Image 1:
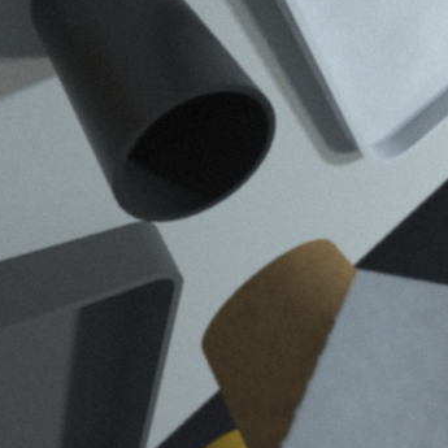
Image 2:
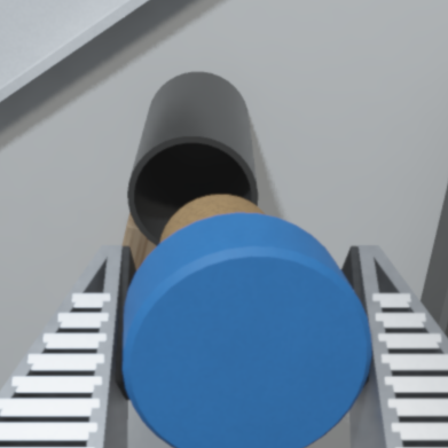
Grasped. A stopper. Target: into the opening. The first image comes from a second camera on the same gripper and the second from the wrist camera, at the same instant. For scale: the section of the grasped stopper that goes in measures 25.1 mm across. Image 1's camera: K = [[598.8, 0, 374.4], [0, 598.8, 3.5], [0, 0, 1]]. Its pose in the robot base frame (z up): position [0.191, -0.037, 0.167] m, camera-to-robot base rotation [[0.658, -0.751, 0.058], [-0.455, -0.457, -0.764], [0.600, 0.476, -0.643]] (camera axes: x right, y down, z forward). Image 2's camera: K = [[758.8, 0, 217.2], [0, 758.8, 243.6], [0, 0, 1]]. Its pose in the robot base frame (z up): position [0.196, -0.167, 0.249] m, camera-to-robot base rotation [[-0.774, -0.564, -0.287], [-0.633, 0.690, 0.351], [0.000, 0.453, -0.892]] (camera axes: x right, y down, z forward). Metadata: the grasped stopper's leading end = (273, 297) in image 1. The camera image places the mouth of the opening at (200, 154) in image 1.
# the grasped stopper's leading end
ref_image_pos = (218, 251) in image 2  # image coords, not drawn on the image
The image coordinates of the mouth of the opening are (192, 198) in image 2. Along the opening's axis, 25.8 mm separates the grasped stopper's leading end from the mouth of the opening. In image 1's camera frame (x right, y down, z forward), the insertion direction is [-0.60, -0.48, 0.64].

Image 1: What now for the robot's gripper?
Swing the stopper's rear end 7° to the near side, pivoting on its tip. Move the stopper 2.2 mm right and 5.2 mm to the near side. Then push it straight in.
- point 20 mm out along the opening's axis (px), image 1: (257, 241)
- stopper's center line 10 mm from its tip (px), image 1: (312, 357)
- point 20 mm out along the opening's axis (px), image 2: (189, 239)
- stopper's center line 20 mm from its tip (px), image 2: (231, 298)
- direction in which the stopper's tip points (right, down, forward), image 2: [-0.11, -0.38, 0.92]
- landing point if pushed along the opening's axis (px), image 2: (218, 197)
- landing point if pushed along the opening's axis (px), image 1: (199, 179)
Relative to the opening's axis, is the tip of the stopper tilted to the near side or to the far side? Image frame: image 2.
far side
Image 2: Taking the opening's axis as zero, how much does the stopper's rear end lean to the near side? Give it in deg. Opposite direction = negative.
5
